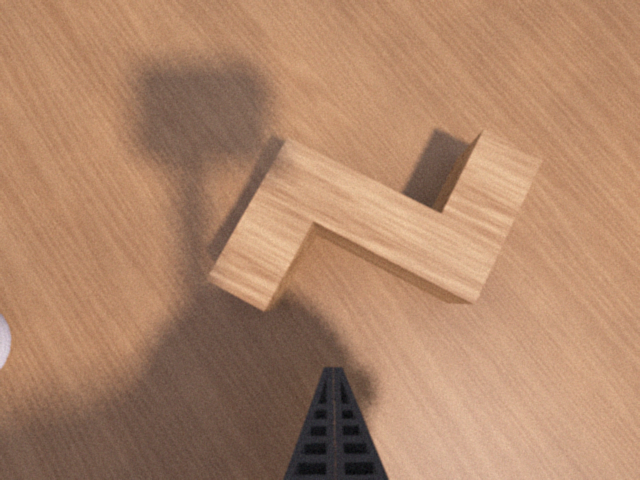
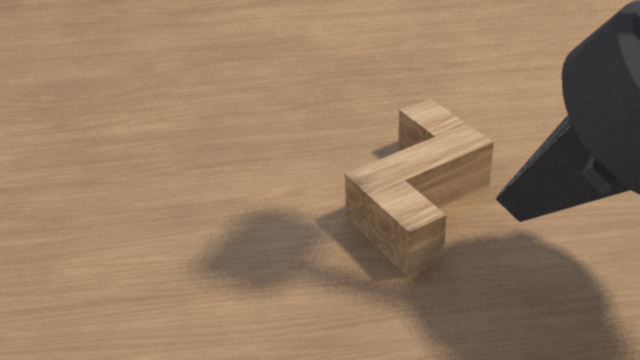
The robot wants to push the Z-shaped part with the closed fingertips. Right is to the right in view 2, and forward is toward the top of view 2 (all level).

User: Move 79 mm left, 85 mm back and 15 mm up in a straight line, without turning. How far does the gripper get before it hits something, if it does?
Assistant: All the way
